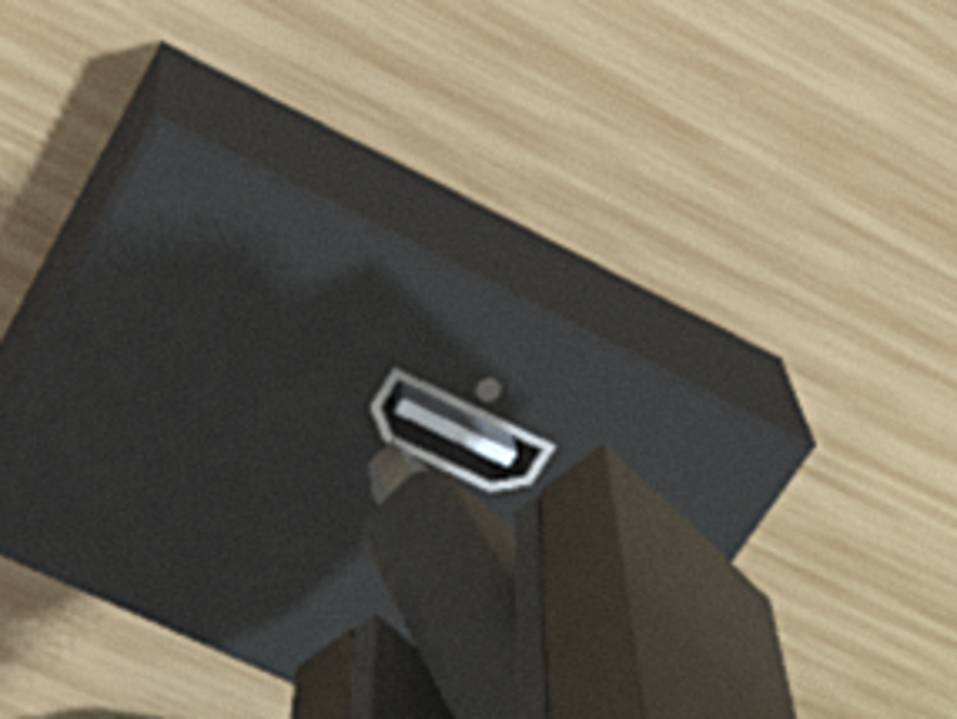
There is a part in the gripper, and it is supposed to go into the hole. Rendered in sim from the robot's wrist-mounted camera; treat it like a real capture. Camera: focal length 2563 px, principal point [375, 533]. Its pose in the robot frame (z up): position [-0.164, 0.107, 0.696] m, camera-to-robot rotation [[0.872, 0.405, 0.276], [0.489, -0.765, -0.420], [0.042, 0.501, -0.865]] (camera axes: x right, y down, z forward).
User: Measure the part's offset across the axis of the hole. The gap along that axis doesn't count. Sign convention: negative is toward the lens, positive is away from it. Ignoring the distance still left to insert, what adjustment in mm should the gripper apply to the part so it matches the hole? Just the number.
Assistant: 0.6
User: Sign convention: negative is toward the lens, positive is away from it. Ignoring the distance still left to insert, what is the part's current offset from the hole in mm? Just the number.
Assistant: -0.6
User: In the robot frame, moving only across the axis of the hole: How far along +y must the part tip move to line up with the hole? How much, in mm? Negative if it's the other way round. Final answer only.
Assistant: 1.3
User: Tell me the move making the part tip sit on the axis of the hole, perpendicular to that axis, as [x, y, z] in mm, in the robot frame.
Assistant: [2.8, 1.3, 0.0]
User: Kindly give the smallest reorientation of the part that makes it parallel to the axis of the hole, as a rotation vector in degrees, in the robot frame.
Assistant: [8, -9, 0]
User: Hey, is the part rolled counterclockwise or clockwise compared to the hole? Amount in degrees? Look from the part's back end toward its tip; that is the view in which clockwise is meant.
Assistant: clockwise, 18°
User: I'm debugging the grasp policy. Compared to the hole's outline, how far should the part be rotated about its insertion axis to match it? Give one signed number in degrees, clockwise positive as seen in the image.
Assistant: -18°
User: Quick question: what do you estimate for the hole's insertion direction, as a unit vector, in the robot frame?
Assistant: [0.00, 0.00, -1.00]
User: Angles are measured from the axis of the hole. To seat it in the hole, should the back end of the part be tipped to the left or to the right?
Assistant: left
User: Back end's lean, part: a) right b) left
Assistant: a
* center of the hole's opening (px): [456, 436]
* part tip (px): [430, 506]
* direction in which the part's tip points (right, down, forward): [-0.24, -0.45, 0.86]
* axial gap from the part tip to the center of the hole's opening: 12.4 mm
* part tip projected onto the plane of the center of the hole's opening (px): [421, 435]
